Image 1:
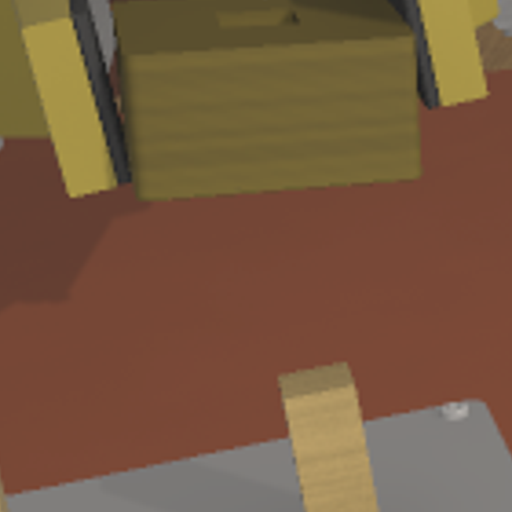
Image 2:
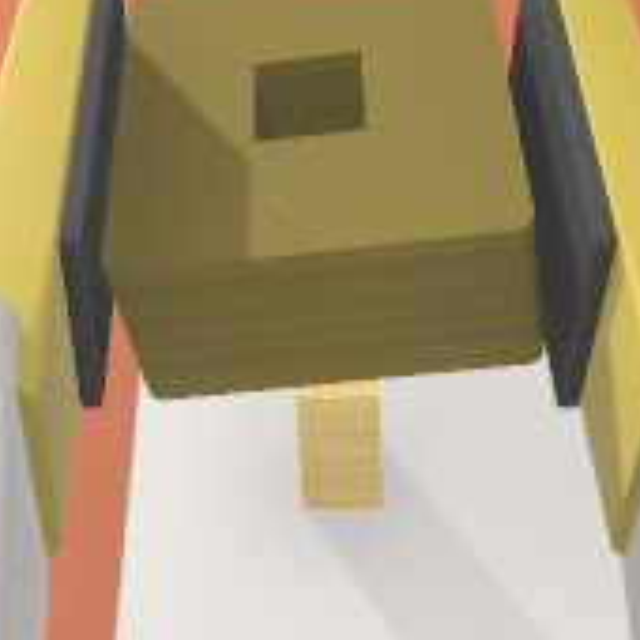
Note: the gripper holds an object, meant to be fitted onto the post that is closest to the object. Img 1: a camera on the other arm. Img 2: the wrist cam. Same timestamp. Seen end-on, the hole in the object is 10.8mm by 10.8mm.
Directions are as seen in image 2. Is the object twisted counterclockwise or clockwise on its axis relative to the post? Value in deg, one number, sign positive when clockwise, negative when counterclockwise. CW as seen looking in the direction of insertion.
-1
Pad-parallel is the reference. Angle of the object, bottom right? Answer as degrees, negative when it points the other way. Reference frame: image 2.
+10
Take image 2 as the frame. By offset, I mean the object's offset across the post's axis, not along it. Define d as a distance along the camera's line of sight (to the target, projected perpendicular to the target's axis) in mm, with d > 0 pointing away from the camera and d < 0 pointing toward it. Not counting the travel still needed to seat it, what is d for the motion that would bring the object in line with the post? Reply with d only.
6.1
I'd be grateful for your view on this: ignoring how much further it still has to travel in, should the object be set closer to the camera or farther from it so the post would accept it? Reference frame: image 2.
farther
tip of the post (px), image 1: (315, 380)
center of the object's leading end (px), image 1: (267, 156)
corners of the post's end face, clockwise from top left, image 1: (277, 376), (346, 362), (354, 385), (283, 399)
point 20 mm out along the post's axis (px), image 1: (290, 250)
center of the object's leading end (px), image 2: (336, 226)
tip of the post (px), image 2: (337, 359)
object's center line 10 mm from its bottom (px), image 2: (322, 163)
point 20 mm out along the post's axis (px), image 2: (333, 256)
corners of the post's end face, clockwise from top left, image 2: (295, 326), (376, 324), (380, 395), (295, 397)
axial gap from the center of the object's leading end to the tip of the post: 32.4 mm
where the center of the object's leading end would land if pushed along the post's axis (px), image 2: (341, 403)
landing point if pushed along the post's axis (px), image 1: (308, 367)
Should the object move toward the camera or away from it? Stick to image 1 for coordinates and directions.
toward
